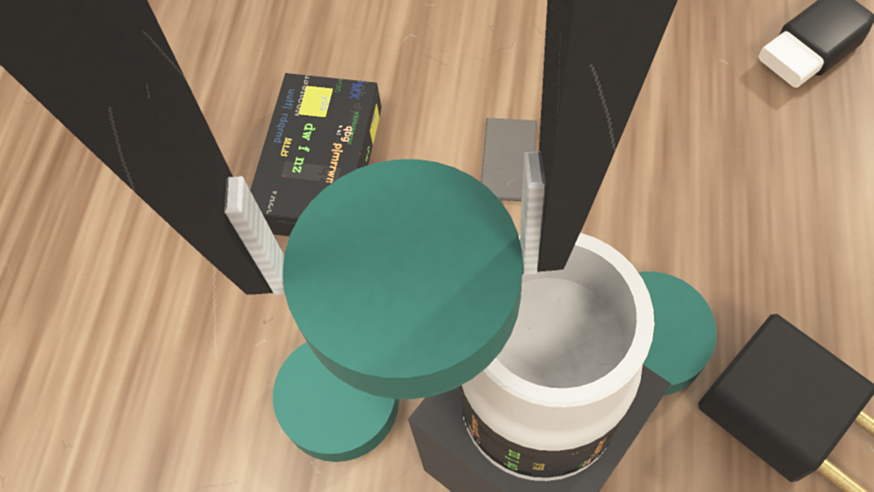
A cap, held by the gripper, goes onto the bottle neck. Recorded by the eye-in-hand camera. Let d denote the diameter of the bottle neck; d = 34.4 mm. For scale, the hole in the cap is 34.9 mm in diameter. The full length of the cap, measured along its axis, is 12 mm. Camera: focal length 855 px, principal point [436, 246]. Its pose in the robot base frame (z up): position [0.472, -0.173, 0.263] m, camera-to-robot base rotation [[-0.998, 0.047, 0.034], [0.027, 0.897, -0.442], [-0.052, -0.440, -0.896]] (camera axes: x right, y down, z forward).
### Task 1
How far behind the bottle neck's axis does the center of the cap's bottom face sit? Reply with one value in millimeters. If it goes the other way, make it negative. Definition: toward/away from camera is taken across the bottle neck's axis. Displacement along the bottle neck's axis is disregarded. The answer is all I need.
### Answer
-1.1
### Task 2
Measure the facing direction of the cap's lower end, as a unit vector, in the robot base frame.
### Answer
[-0.01, 0.00, -1.00]
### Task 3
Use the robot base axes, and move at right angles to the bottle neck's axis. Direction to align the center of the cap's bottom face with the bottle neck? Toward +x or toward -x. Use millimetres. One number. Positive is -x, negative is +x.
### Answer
25.9
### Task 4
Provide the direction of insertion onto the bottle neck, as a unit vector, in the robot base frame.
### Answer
[0.00, 0.00, -1.00]
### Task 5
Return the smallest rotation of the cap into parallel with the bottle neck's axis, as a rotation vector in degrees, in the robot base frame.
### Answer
[0, -1, 0]
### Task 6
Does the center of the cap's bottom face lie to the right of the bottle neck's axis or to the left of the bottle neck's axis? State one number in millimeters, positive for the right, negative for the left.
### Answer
-25.9
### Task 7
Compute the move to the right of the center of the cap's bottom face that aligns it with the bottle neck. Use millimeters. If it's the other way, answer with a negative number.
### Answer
25.9
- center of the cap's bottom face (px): [408, 290]
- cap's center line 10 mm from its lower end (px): [402, 265]
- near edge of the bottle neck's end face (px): [561, 402]
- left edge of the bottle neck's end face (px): [466, 312]
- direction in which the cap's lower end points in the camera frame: [0.07, 0.44, 0.90]
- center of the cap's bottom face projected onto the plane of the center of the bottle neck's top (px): [414, 317]
